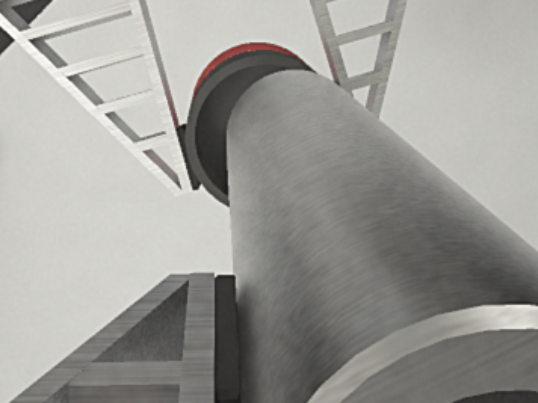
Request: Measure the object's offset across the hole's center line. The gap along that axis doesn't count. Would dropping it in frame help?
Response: Yes
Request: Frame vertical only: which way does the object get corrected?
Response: Toward the bottom
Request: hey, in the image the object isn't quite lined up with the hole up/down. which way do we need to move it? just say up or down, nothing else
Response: down
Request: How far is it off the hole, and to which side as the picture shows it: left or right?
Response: 4.2 mm to the right
